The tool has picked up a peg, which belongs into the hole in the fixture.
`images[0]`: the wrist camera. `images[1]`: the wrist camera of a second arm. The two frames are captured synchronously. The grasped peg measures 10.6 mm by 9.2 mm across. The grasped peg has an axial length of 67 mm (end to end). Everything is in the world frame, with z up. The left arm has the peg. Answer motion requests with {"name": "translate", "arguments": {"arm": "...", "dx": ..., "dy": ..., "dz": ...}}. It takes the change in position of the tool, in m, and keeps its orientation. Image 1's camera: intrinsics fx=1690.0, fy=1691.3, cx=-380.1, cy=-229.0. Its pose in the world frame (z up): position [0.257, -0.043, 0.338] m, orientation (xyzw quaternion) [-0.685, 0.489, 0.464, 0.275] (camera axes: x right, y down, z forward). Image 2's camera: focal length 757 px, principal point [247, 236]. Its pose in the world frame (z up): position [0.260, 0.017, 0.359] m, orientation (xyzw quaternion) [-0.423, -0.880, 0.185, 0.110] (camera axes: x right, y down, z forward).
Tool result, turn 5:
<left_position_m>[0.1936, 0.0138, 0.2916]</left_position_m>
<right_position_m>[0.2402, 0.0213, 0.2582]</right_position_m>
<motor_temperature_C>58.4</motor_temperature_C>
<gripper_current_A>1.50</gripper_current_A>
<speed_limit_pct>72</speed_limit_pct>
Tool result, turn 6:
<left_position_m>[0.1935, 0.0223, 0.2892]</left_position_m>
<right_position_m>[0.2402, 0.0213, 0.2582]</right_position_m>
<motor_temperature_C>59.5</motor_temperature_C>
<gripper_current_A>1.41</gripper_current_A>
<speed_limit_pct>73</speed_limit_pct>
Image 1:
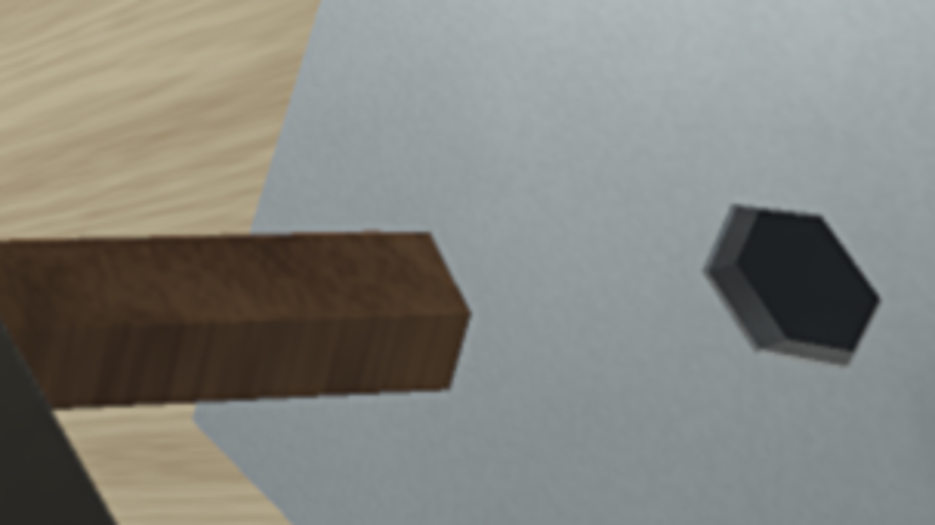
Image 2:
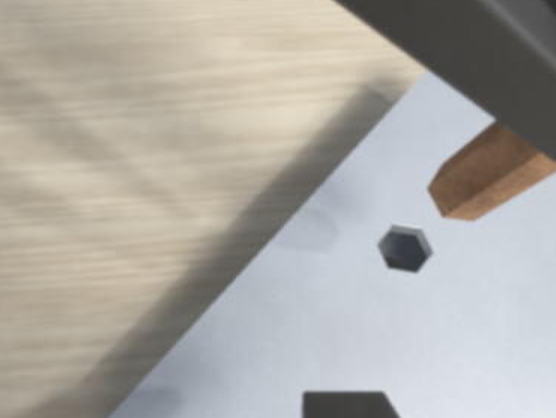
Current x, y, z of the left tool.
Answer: [0.1935, 0.0223, 0.2892]
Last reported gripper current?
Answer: 1.41 A
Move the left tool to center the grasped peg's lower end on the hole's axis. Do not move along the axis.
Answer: {"name": "translate", "arguments": {"arm": "left", "dx": -0.0041, "dy": -0.0036, "dz": 0.0000}}
